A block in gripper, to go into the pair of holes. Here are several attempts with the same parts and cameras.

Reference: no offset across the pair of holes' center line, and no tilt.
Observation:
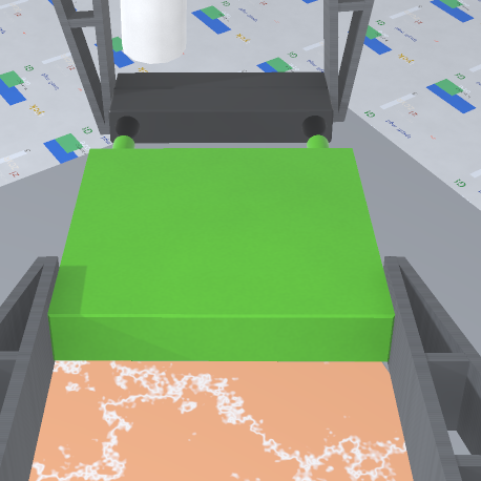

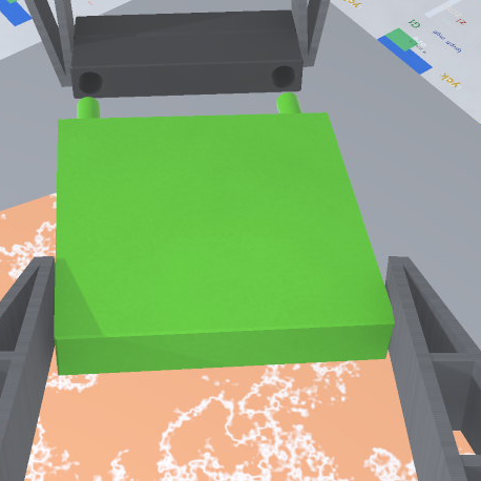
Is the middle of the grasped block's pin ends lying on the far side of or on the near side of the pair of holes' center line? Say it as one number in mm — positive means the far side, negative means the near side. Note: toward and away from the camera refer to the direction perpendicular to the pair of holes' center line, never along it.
-0.1
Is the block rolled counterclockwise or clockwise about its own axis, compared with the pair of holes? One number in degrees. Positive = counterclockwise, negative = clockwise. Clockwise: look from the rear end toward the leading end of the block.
-3
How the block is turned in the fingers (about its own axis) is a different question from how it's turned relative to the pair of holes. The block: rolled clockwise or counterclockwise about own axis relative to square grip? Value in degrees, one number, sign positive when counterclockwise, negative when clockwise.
-3
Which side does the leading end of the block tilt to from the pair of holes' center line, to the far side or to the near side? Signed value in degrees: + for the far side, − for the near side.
-1
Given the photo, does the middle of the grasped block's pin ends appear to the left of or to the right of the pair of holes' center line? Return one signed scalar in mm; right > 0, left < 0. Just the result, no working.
0.0
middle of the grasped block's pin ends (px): (188, 102)
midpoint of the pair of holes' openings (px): (187, 80)
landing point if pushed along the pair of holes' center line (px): (187, 79)
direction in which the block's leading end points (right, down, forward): [-0.10, -0.70, 0.71]
